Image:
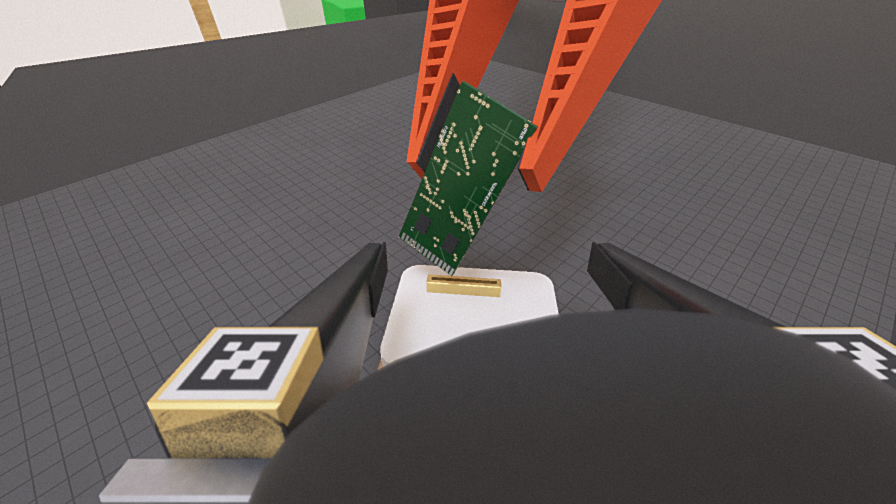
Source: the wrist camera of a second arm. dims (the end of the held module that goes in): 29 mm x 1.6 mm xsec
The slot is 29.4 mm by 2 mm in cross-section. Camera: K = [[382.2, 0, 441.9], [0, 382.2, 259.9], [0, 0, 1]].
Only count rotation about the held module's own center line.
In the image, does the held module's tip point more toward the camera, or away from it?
Away
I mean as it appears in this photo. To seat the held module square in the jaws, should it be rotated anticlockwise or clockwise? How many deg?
4° clockwise
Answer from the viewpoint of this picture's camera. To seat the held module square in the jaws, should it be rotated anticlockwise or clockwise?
Clockwise
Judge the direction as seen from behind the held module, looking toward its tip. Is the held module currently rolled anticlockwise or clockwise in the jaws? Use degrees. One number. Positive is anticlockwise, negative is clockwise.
+4
